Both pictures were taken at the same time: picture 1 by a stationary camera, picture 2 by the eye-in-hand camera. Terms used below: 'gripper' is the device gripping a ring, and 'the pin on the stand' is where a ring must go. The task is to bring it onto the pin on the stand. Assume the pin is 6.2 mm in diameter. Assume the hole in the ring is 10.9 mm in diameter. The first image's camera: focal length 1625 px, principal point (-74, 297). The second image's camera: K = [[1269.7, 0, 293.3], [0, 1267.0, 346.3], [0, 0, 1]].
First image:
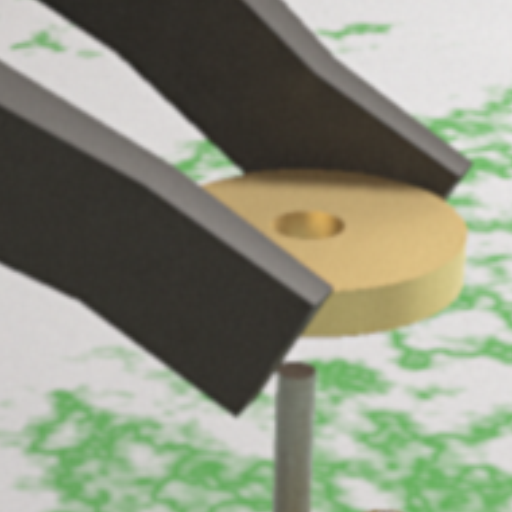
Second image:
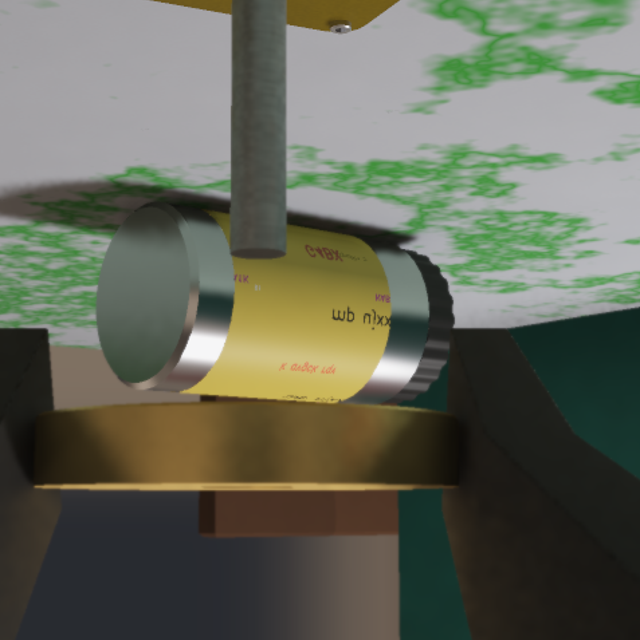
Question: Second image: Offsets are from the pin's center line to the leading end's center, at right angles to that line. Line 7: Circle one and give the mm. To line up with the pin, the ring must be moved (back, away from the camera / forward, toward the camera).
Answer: Forward, toward the camera, 1.6 mm
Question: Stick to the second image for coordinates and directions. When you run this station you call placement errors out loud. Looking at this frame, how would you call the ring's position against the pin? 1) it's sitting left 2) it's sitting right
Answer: 1
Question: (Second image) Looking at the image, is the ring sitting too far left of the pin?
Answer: Yes
